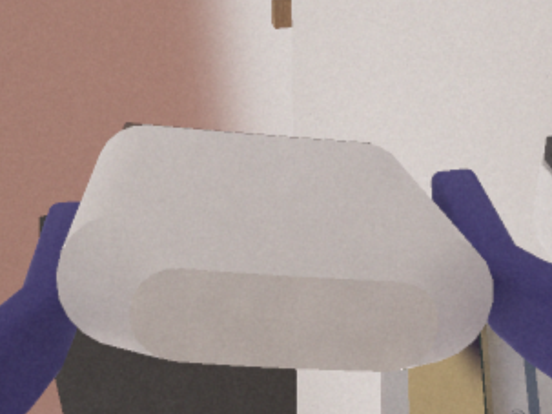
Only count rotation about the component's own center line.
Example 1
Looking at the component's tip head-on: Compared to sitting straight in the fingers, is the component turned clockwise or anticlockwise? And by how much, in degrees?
Anticlockwise, 10 degrees
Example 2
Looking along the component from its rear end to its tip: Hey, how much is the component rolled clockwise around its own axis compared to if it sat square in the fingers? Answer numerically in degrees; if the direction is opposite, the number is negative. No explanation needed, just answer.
10
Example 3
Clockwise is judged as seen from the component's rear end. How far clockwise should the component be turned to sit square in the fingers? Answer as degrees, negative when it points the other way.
-10
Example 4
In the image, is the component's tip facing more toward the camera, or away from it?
Away
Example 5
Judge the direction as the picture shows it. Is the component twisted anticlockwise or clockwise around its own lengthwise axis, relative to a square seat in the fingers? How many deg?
Clockwise, 10 degrees
